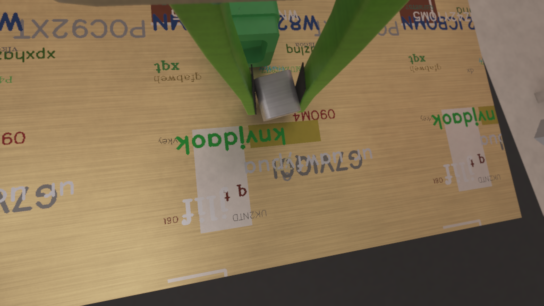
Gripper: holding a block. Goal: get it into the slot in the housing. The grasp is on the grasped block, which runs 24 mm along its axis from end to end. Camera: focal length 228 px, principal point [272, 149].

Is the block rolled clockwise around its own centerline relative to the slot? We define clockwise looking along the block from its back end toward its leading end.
no
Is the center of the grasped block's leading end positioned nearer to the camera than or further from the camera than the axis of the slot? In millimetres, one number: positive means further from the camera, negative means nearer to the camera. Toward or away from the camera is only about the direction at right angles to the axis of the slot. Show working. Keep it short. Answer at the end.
Leading end at [271, 78], slot at [245, 53]
Gap along the axis ≈ 19.1 mm
Pushed straight in, it lands at [265, 48]
Its miss has a component of 0.8 px nearer to the camera
Scale that way ≈ 0.88 px/mm
Offset = 0.8 / 0.88 = 0.9 mm
Answer: -0.9
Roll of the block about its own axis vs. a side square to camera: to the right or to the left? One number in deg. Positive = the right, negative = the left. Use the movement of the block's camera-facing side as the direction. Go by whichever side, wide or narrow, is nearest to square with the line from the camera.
+7
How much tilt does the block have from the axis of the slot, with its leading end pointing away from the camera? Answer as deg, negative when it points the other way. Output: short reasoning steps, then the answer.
Leading end at [271, 78]
20 mm back along its center line: [279, 110]
If it were straight, that would be at [277, 109]
The difference has a component of 1.9 px further from the camera
At about 0.46 px/mm, that's 1.9 / 0.46 = 4.1 mm
Its back end leans asin(4.1 / 20) = 12° that way, so its leading end points nearer to the camera
Answer: -12
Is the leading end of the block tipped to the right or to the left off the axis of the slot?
left
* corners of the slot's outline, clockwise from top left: [223, 42], [268, 39], [263, 62], [225, 65]
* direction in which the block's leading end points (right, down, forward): [-0.26, -0.96, -0.10]
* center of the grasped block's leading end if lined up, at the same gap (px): [250, 82]
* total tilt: 13 degrees
